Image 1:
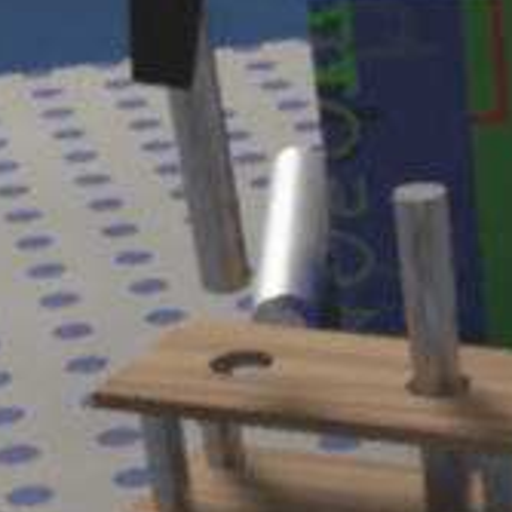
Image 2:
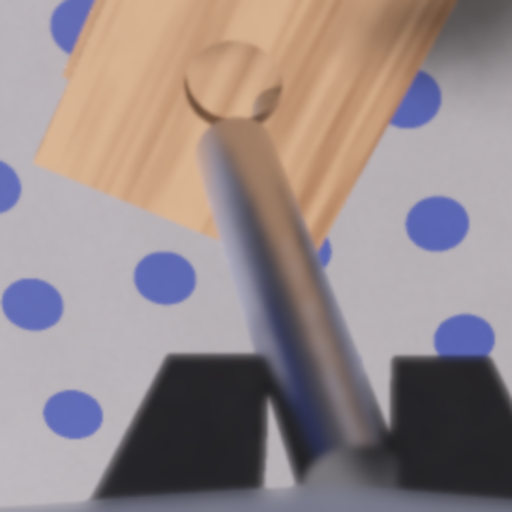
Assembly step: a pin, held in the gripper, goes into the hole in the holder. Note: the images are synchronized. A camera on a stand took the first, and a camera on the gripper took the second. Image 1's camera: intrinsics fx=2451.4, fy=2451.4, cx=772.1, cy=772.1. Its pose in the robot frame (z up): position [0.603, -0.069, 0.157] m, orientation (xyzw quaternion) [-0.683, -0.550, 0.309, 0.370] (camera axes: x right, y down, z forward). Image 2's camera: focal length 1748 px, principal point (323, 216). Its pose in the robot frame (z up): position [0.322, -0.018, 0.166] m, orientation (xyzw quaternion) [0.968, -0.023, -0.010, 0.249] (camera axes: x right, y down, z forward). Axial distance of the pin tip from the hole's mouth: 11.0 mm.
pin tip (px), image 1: (225, 281)
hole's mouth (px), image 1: (241, 363)
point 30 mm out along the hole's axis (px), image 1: (207, 125)
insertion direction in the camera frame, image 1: [0.02, 0.84, 0.54]
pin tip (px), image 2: (234, 152)
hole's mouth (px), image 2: (233, 86)
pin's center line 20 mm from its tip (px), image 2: (283, 288)
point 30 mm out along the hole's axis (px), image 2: (210, 276)
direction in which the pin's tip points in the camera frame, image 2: [-0.20, -0.48, 0.86]
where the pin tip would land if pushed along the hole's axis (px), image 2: (241, 91)
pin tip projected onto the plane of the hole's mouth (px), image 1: (237, 365)
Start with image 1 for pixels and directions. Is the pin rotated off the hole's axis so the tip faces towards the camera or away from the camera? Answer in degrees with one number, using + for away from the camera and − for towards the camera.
12
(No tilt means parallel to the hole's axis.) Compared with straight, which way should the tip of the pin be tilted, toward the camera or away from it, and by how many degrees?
Toward the camera, 12°
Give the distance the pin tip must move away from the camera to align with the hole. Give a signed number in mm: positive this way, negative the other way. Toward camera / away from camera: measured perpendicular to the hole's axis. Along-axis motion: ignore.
0.6
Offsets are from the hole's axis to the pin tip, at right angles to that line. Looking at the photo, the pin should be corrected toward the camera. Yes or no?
No
